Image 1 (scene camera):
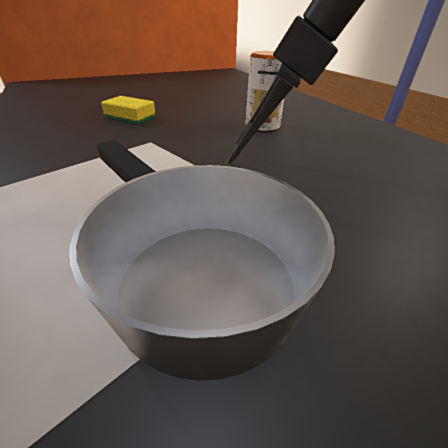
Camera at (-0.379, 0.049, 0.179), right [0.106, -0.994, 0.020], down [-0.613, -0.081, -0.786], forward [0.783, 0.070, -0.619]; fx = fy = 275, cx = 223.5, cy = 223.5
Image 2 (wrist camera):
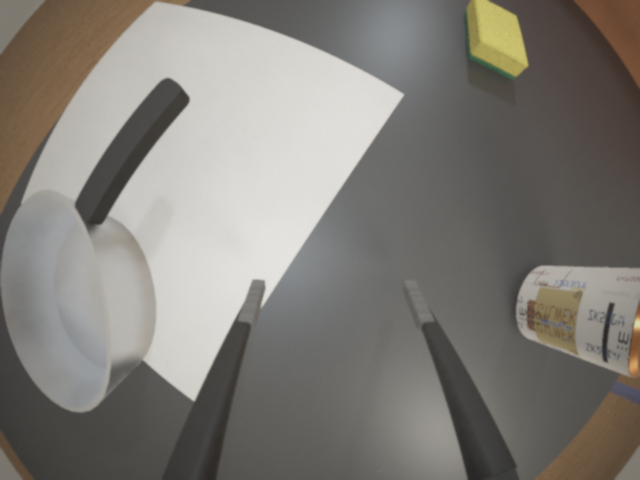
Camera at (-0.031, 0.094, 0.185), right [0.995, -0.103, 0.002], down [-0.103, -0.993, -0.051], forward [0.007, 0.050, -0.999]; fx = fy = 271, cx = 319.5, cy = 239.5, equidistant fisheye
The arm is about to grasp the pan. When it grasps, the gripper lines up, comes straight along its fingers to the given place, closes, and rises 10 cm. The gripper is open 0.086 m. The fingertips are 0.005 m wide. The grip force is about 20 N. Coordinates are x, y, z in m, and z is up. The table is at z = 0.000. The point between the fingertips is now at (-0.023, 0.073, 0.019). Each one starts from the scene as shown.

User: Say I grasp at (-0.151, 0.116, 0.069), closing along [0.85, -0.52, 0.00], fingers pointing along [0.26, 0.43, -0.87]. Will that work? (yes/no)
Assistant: no

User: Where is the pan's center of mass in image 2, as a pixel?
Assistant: (79, 294)

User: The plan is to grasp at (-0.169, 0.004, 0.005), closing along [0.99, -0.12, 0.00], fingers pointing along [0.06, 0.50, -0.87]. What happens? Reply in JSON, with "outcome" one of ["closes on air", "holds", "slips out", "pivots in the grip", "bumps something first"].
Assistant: {"outcome": "bumps something first"}

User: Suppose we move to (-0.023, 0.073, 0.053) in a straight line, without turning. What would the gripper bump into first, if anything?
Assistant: Nothing

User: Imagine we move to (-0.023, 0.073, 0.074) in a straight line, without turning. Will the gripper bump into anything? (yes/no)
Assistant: no

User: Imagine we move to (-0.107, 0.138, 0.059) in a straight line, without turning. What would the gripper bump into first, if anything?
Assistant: The pan

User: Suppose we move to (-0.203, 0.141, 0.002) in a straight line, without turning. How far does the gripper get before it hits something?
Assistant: About 0.075 m

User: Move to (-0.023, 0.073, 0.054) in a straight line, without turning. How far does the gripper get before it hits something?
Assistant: All the way
